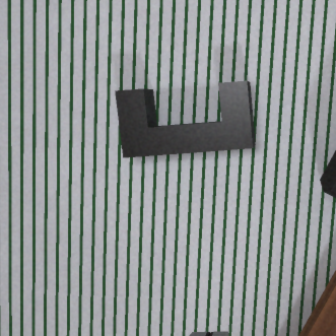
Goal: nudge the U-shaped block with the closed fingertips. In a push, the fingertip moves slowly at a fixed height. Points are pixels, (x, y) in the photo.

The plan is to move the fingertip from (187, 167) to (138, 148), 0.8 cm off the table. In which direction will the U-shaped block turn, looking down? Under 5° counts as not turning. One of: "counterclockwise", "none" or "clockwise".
clockwise
